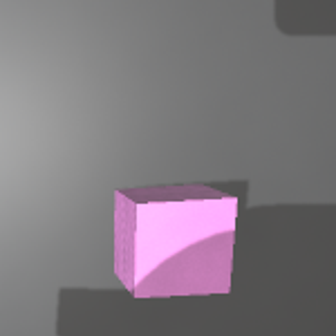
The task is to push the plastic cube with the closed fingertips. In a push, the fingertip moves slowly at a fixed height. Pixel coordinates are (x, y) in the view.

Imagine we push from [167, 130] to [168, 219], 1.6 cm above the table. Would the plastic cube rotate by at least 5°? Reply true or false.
false
